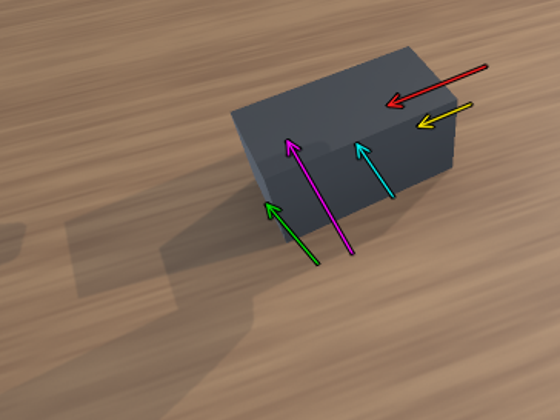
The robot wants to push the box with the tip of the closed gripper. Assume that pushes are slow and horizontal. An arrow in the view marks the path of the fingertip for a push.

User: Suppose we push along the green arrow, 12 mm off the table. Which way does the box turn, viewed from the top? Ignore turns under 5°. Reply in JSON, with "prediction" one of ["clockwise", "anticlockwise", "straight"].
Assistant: {"prediction": "clockwise"}
